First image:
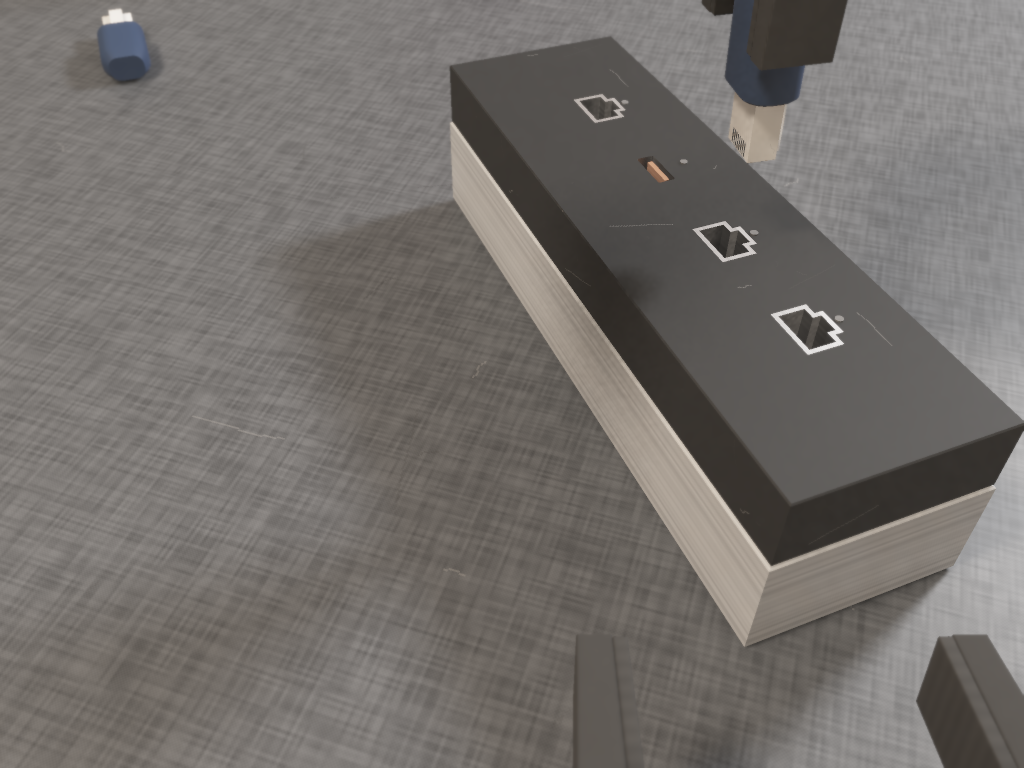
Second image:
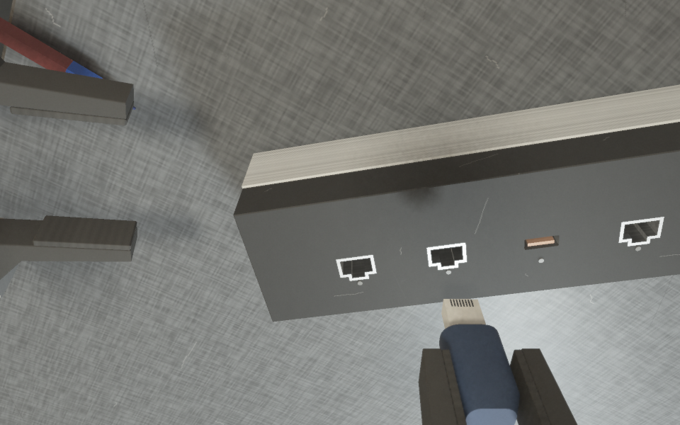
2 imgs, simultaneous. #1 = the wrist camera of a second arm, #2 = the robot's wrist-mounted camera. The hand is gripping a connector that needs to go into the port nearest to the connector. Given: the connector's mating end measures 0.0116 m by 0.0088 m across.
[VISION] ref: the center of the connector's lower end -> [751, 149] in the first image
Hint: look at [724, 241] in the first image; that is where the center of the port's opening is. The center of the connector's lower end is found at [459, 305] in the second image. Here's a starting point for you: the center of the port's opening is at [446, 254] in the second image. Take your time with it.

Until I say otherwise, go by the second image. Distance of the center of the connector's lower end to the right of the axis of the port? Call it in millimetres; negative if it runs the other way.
0.2

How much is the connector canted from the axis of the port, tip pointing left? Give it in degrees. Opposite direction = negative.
2

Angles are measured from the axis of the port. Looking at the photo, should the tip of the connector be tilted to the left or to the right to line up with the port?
To the right.

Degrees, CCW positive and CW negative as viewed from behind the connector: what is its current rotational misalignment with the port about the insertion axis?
-11°

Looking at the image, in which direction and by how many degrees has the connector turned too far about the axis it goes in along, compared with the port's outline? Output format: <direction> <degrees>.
clockwise 11

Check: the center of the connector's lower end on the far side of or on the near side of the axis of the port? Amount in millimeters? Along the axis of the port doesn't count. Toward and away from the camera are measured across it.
Far side, 3.0 mm

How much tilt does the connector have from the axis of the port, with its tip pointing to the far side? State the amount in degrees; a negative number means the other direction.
1

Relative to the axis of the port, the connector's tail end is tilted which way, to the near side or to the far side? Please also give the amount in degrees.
Near side, 1 deg
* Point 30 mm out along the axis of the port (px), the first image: [745, 130]
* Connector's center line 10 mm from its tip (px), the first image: [757, 108]
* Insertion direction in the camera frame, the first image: [-0.01, 0.71, 0.70]
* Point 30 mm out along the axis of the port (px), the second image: [460, 311]
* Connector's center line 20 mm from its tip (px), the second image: [471, 350]
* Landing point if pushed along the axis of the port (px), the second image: [448, 260]
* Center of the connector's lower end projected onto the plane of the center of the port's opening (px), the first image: [733, 237]
